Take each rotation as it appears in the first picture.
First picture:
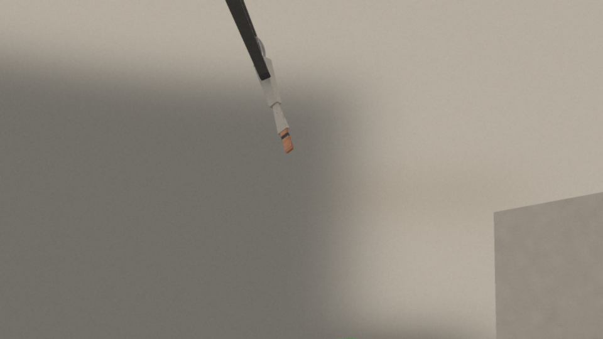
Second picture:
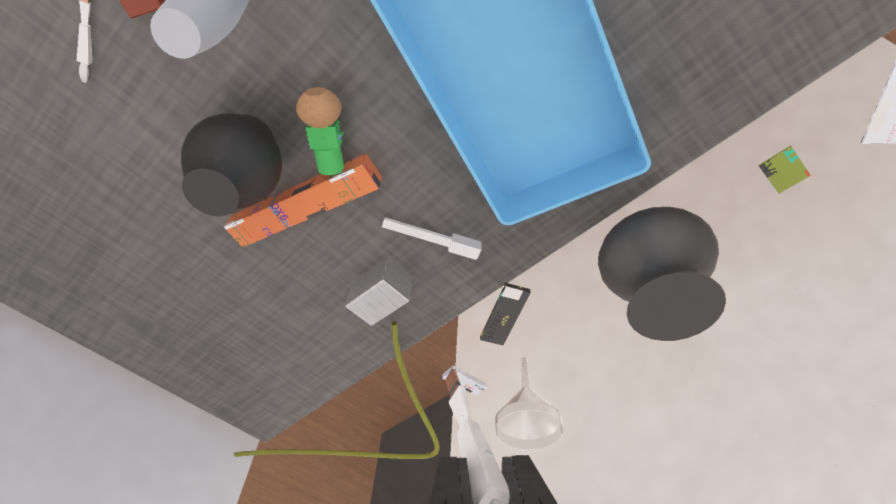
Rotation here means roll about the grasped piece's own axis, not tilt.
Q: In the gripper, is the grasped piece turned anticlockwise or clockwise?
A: Anticlockwise
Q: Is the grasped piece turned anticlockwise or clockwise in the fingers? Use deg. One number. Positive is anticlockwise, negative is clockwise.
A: 30
